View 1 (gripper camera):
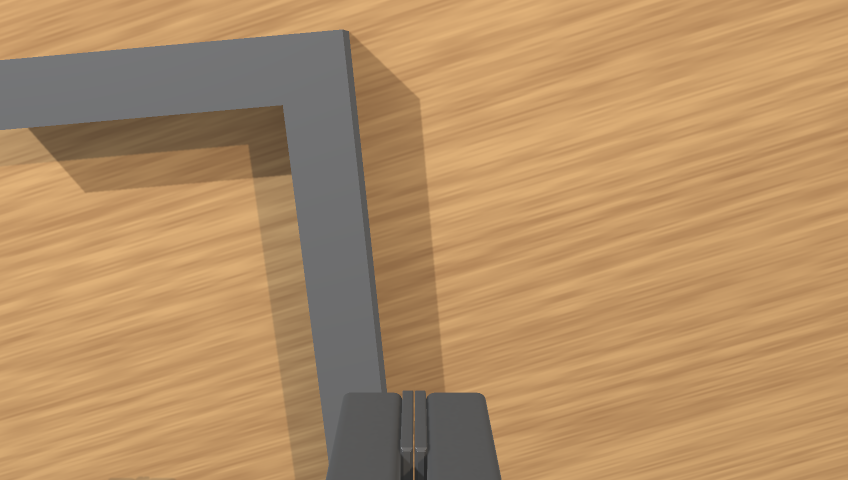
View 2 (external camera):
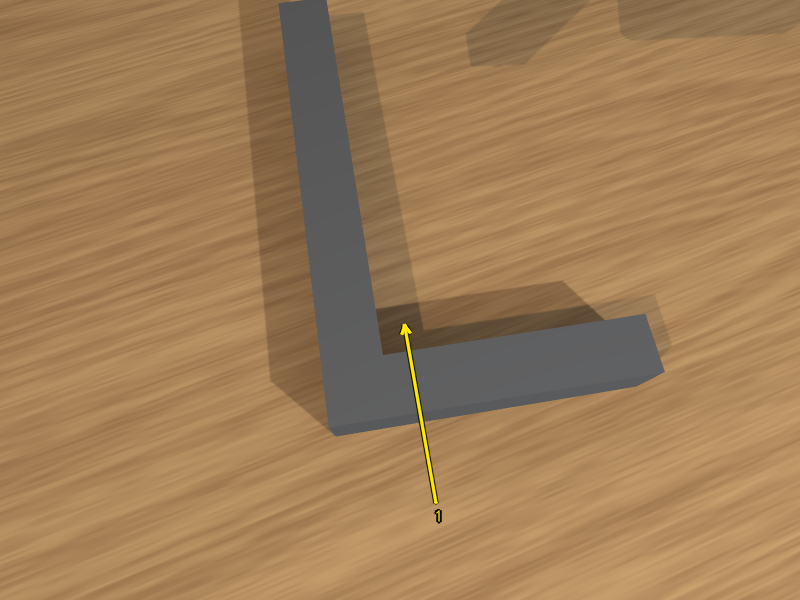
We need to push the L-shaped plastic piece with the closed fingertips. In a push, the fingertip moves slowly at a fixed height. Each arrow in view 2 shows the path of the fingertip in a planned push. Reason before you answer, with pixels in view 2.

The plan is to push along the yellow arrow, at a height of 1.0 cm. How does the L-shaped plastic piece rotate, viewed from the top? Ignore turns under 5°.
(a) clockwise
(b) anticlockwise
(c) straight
Center of mass: (387, 250)
Path: (435, 502) to (404, 325)
Looking along the push, its line passes 0.1 cm right of the center of mass.
That leaves almost no lever to turn it.
Answer: c
